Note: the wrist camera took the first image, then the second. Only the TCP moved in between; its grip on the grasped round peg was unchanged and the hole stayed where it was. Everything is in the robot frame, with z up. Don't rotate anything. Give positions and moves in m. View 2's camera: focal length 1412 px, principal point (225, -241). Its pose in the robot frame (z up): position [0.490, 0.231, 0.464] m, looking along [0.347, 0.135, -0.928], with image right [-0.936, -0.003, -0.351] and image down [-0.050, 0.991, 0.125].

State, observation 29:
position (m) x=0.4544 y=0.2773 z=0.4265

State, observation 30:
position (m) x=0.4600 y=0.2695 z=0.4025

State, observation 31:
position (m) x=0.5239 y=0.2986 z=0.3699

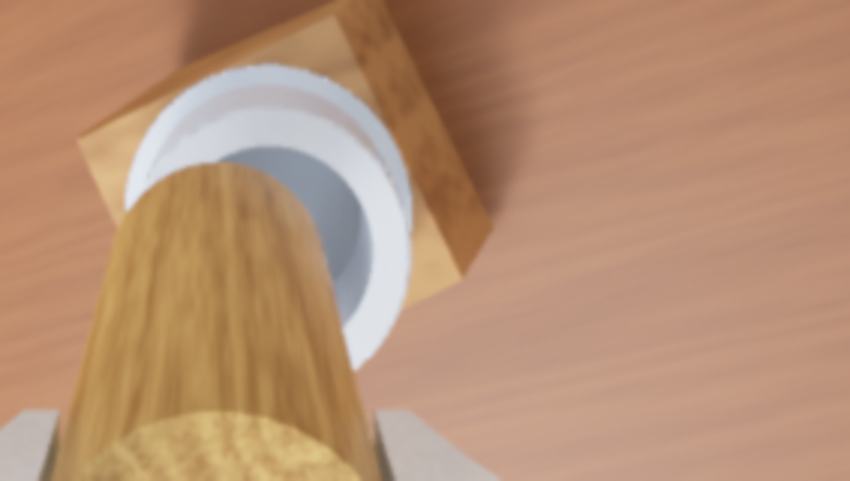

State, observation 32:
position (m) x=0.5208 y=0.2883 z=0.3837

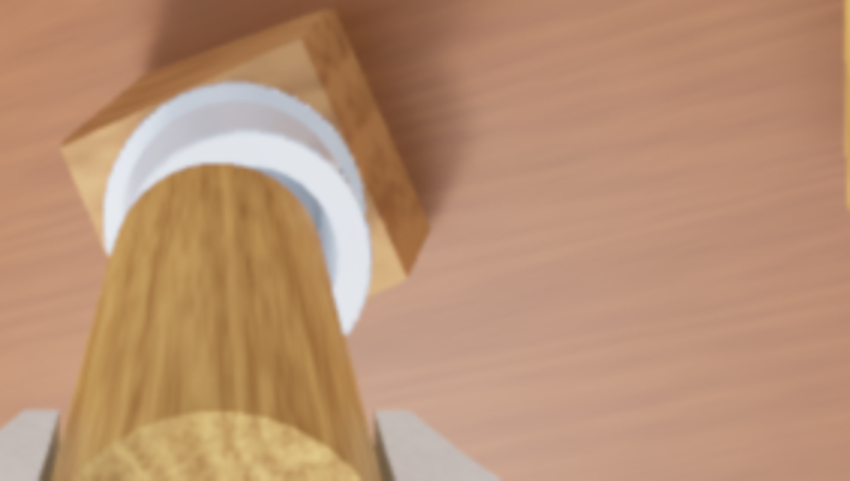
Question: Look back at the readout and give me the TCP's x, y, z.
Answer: x=0.5208 y=0.2883 z=0.3837
